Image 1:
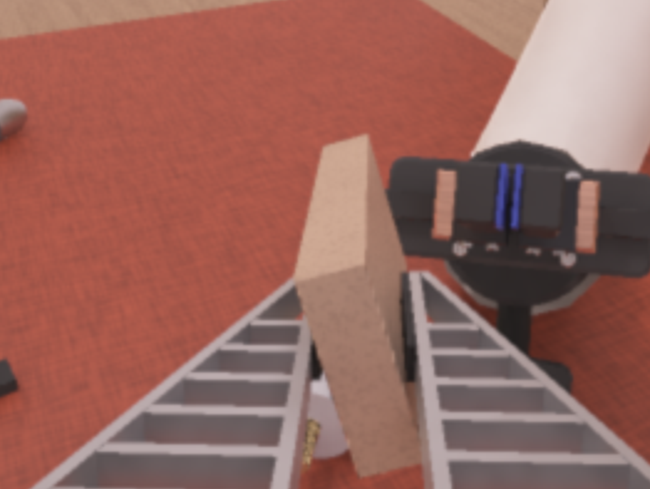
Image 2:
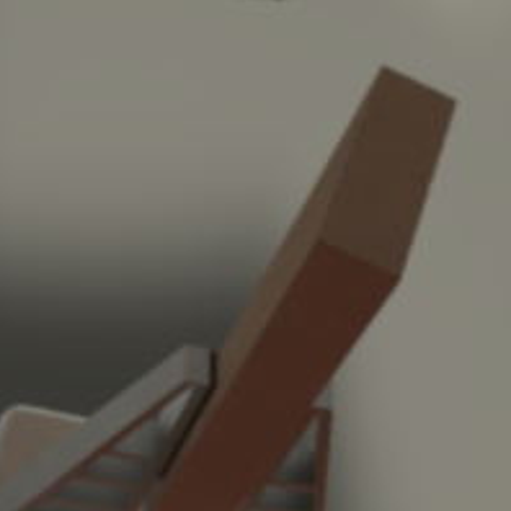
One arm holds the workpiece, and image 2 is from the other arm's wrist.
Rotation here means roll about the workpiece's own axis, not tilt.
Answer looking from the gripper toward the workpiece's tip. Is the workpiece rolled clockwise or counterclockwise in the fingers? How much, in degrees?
Counterclockwise, 17°
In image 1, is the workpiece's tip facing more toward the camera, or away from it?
Away
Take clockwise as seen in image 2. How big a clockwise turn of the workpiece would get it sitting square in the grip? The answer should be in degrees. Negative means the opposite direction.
-17
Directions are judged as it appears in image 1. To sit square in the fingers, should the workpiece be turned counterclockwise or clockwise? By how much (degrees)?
Clockwise, 17°
